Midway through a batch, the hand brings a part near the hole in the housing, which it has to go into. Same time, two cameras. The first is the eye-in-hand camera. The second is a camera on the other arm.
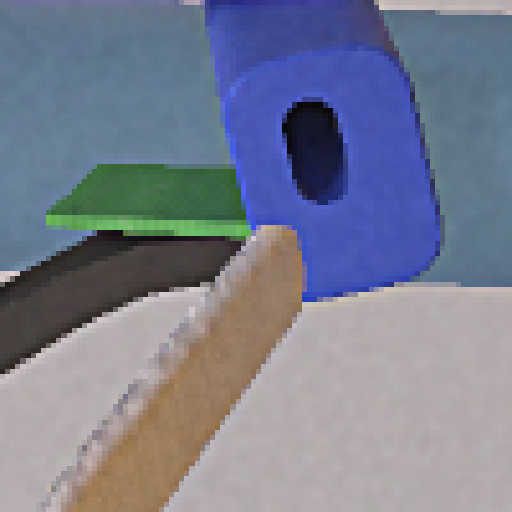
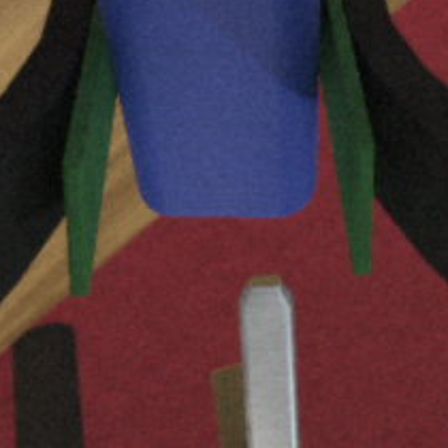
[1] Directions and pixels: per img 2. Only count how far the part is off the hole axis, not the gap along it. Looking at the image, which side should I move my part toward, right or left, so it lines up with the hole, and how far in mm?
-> Left, 1.3 mm
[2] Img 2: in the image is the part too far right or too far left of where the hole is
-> too far right
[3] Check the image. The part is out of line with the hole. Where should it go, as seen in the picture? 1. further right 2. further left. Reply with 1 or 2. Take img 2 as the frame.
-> 2
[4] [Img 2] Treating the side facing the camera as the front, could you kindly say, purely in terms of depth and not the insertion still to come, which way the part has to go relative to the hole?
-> Toward the back
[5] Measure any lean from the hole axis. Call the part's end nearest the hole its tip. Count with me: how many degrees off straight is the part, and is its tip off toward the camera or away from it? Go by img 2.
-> 21 degrees, away from the camera.
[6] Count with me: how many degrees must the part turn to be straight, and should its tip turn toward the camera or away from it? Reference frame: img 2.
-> 21 degrees, toward the camera.
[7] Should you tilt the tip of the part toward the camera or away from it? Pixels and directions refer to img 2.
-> toward
